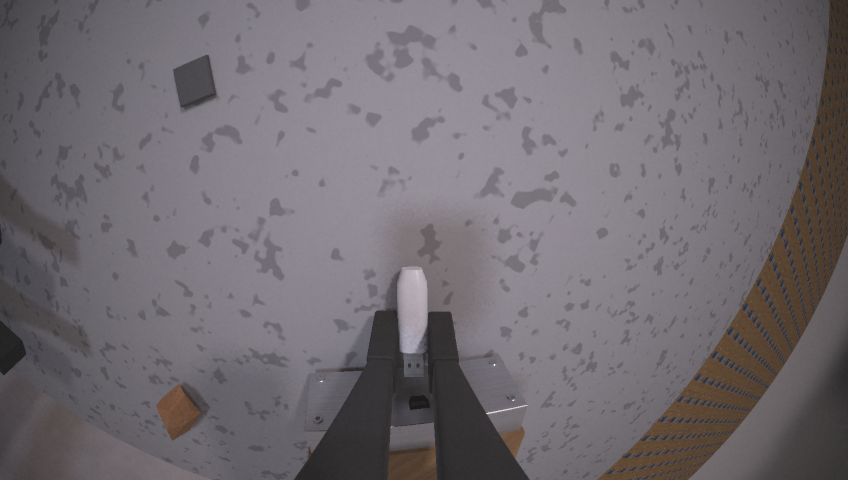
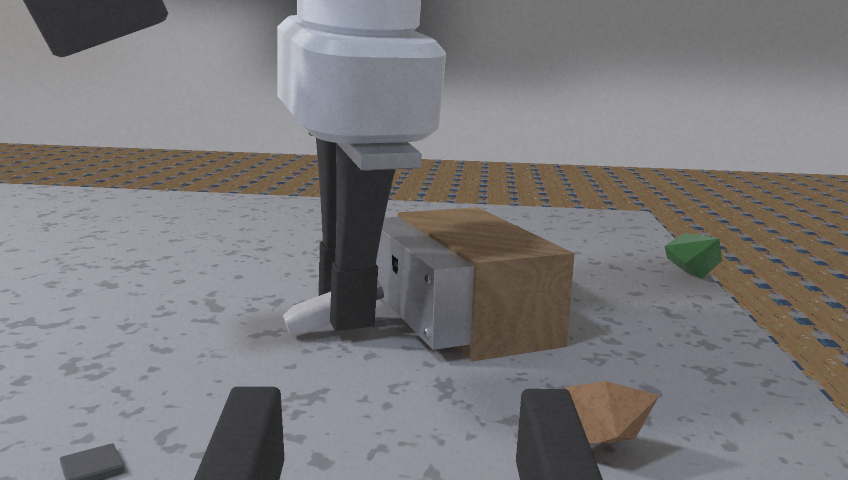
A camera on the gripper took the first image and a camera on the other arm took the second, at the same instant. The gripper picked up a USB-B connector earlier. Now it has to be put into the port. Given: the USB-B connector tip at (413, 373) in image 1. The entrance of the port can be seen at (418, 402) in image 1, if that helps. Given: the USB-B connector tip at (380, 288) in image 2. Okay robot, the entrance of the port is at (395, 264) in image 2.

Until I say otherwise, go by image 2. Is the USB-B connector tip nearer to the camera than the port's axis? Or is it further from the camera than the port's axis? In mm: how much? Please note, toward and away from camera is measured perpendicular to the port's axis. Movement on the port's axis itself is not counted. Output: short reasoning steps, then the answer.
Image 2: tip at (380, 288), port at (395, 264)
Image 1: tip at (413, 373), port at (418, 402)
Let g be the gap along the axis, d the offset away from image 2's camera, and s the offset downward in image 2
s ≈ 10.2 mm
In image 2 it looks 7.7 mm out along the axis: 0.95 g + 0.32 d - 0.01 s = 7.7
In image 1 it looks -2.3 mm across the axis (right is positive): 0.87 d - 0.5 s = -2.3
Solving: g = 7.1 mm, d = 3.2 mm
Final answer: 3.2 mm further
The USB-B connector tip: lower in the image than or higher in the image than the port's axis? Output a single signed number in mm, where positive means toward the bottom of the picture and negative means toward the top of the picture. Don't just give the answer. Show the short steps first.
Tip at (380, 288), port at (395, 264)
Gap along the axis ≈ 7.1 mm
Pushed straight in, it lands at (395, 286)
Its miss has a component of 21.8 px toward the bottom of the picture
Scale that way ≈ 2.13 px/mm
Offset = 21.8 / 2.13 = 10.2 mm
Final answer: 10.2
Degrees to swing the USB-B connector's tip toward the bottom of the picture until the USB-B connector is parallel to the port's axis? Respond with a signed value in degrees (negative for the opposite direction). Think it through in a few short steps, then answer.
Tip at (380, 288)
30 mm back along its center line: (320, 311)
If it were straight, that would be at (317, 295)
The difference has a component of 16.8 px toward the bottom of the picture
At about 2.21 px/mm, that's 16.8 / 2.21 = 7.6 mm
Its tail end leans asin(7.6 / 30) = 15° that way, so its tip points toward the top of the picture
Final answer: 15
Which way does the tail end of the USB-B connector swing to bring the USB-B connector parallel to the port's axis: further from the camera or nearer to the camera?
Nearer
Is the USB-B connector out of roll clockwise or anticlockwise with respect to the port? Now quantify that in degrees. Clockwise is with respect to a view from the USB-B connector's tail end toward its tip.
9° clockwise
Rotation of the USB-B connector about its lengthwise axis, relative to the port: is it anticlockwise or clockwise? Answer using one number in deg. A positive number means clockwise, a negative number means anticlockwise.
9
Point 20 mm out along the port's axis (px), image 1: (419, 367)
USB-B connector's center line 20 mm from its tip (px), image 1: (412, 330)
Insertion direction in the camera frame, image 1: [-0.02, 0.93, 0.36]
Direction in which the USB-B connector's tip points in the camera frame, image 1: [0.01, 1.00, 0.09]
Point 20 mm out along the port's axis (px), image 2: (353, 268)
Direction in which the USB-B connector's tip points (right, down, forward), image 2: [0.90, -0.33, 0.26]
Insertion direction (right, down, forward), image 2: [0.93, -0.08, 0.36]
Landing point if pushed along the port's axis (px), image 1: (413, 384)
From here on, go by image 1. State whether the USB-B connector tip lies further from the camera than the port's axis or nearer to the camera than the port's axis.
Further
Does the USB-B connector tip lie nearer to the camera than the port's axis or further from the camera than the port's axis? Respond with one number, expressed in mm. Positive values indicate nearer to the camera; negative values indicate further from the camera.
-10.5
